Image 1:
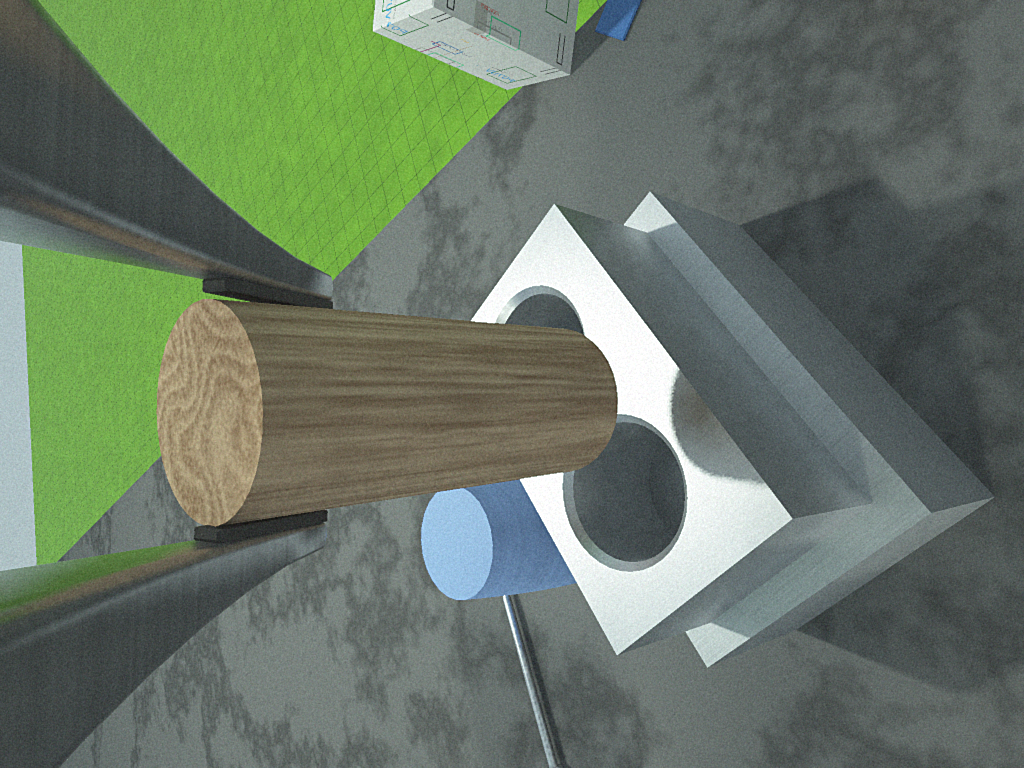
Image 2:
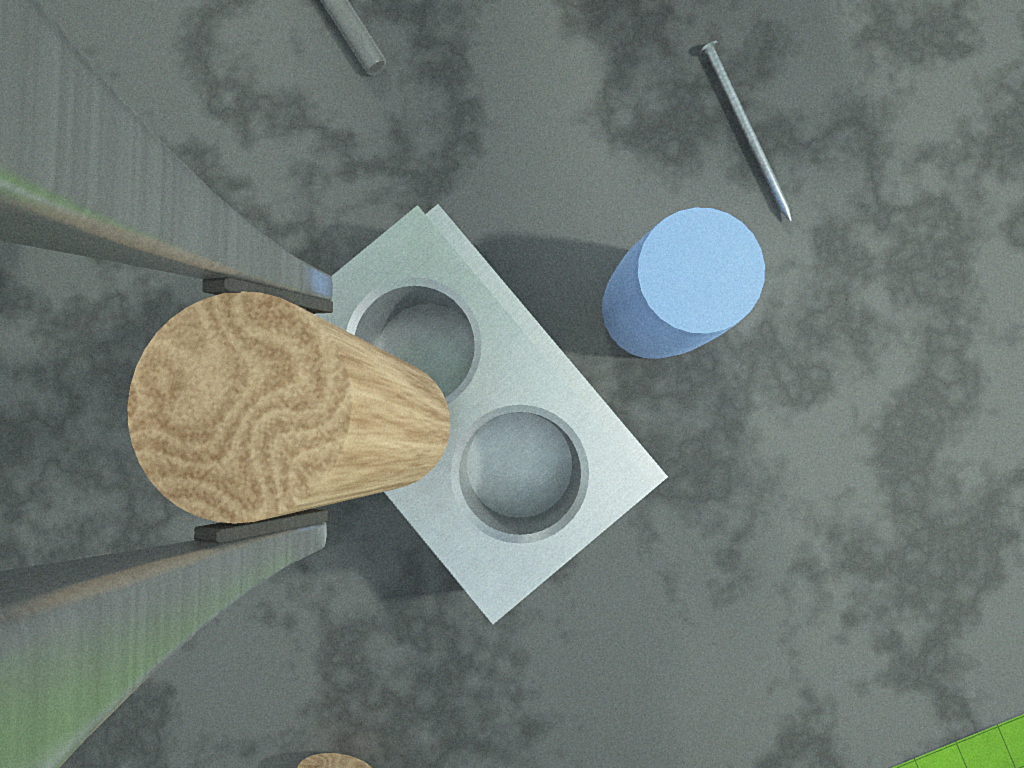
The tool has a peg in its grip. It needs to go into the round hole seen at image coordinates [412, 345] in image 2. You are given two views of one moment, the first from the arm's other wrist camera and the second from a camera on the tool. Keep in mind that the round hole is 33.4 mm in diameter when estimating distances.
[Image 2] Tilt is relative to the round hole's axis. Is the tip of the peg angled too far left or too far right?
Too far right
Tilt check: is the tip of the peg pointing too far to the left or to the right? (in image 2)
right
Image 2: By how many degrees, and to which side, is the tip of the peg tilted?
4.3° to the right
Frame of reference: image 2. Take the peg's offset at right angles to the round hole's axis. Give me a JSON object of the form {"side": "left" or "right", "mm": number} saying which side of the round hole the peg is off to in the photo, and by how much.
{"side": "left", "mm": 3}
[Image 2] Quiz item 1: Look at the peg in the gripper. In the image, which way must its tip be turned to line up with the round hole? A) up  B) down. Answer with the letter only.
A
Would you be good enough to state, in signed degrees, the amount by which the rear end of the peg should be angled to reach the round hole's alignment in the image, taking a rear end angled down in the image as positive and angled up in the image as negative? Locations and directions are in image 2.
+2.7°
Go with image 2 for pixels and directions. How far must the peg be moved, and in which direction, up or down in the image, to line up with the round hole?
21 mm up
